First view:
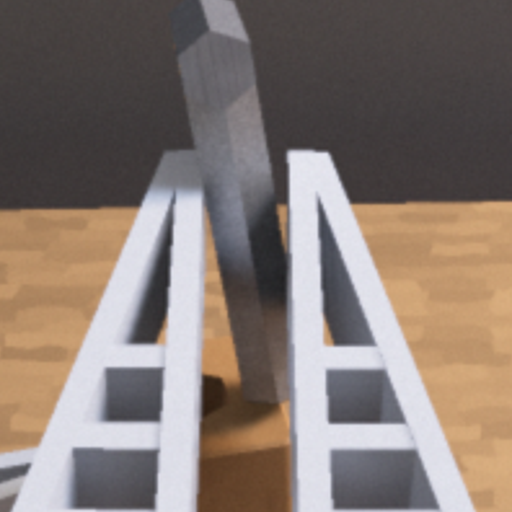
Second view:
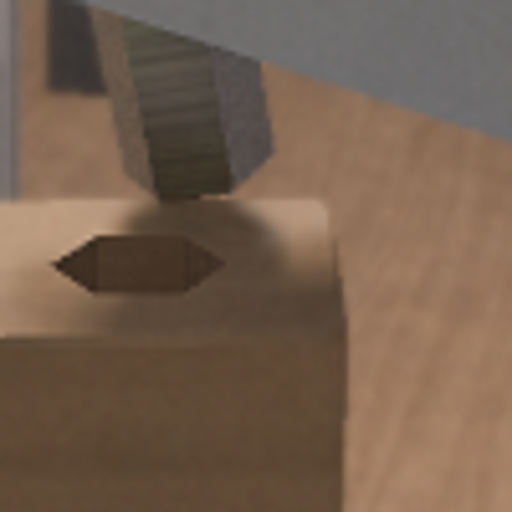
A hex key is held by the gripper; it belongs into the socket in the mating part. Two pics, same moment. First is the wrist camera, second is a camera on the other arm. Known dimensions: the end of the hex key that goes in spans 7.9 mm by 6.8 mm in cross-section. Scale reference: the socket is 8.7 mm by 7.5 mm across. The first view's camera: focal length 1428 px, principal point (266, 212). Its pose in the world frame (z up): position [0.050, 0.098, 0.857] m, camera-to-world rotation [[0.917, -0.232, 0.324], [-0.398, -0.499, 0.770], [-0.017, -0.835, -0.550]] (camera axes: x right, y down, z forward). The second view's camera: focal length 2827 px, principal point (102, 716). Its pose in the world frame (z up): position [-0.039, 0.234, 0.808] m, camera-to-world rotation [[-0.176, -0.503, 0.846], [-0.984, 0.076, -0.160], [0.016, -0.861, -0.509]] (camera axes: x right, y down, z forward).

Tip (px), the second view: (201, 172)
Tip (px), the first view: (275, 389)

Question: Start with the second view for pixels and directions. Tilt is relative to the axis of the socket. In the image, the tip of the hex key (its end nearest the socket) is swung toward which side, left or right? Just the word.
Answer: right

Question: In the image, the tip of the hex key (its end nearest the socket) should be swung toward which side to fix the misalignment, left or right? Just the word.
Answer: left
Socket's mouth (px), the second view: (139, 264)
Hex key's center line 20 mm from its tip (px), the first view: (243, 216)
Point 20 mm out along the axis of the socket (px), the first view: (181, 236)
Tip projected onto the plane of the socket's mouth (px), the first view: (275, 401)
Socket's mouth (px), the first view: (191, 395)

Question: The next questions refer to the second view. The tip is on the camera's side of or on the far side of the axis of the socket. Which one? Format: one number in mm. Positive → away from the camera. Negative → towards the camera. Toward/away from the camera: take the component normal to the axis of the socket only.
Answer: 8

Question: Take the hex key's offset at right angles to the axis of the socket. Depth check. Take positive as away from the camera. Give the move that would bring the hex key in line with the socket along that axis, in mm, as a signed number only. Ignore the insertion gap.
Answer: -8

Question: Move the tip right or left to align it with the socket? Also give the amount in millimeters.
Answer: 3 mm left

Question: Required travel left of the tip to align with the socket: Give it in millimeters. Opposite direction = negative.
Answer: 3

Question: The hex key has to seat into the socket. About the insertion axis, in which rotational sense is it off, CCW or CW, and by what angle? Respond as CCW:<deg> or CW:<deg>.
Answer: CW:5

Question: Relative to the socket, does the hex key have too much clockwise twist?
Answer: Yes.

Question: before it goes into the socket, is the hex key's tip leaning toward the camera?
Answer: no
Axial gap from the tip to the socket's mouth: 2 mm
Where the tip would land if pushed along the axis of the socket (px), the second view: (201, 202)

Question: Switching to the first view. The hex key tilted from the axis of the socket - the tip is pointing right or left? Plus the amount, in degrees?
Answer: 7° right

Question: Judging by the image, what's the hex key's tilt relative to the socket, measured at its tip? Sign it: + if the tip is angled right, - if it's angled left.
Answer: 7°
